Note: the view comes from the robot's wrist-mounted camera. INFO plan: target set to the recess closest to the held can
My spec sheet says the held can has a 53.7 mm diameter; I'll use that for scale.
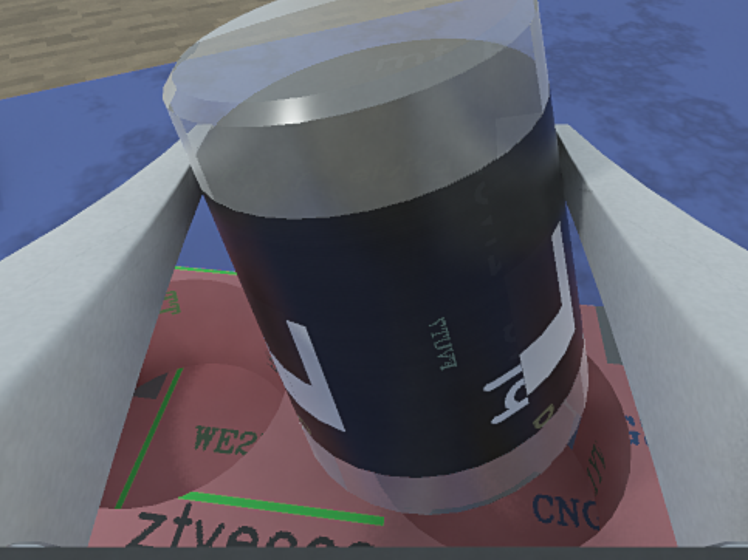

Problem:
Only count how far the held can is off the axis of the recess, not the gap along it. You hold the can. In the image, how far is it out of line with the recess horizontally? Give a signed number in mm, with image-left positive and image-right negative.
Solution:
+10.6 mm

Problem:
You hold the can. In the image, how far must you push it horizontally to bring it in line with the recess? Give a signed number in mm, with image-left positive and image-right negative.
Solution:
-10.6 mm

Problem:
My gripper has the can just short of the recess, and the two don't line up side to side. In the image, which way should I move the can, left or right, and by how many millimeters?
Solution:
Right, 10.6 mm

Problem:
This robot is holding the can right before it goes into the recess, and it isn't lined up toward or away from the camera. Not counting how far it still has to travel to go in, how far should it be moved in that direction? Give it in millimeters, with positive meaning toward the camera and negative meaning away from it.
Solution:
-6.2 mm

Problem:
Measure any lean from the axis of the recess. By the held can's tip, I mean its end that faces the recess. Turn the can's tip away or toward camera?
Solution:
away

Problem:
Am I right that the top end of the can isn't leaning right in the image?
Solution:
Yes

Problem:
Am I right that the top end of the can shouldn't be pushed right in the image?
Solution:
No
